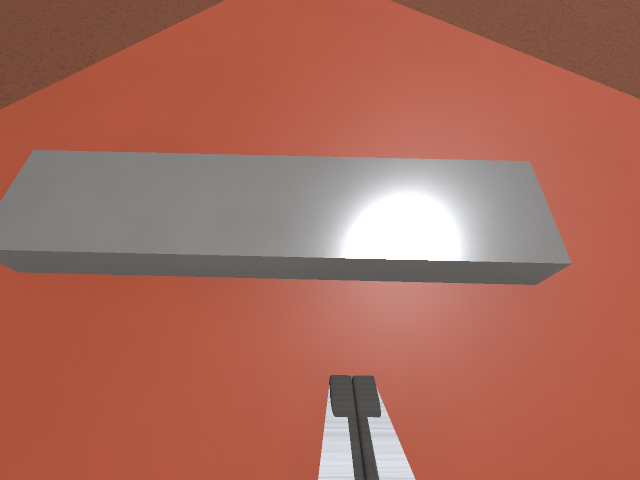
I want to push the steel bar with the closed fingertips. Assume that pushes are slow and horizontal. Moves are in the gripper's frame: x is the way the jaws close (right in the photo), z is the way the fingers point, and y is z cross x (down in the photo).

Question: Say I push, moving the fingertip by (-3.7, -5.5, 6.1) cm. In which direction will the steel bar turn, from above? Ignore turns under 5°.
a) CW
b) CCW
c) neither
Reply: c

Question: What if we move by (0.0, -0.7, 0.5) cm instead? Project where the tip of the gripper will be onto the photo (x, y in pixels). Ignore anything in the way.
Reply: (350, 357)

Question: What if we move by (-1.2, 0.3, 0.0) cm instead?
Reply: (309, 396)
